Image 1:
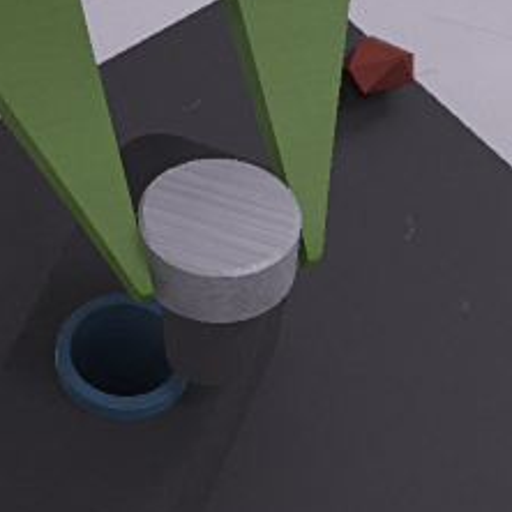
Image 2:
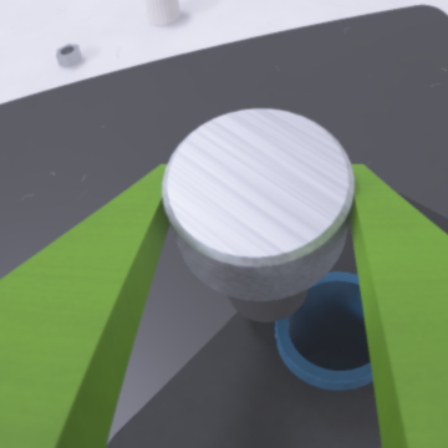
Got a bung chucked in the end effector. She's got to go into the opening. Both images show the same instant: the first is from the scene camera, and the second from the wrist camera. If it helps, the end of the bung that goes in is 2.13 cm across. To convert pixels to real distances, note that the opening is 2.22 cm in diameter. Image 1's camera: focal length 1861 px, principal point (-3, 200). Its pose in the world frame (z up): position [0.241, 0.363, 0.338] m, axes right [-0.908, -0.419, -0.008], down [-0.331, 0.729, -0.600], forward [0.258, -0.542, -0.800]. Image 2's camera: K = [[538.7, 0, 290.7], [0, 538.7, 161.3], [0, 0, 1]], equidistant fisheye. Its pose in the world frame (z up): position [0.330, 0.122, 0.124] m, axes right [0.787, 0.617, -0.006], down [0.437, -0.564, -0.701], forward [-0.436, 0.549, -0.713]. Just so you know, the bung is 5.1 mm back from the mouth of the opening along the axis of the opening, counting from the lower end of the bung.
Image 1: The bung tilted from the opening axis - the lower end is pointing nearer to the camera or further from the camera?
nearer
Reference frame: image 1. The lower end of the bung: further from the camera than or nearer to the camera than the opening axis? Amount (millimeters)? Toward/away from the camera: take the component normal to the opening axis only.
nearer, 0.8 mm
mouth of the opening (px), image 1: (124, 349)
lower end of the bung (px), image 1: (210, 350)
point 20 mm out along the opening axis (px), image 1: (129, 293)
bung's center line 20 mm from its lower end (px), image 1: (214, 283)
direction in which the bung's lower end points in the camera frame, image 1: [0.04, 0.69, 0.72]
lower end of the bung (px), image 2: (267, 284)
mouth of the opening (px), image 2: (339, 323)
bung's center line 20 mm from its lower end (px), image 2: (262, 239)
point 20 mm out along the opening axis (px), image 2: (346, 274)
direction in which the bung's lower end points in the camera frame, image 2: [0.00, 0.61, 0.80]
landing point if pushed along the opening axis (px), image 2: (268, 295)
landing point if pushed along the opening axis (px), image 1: (208, 363)
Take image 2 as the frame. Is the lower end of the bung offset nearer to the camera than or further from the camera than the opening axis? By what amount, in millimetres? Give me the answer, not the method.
further, 6.7 mm
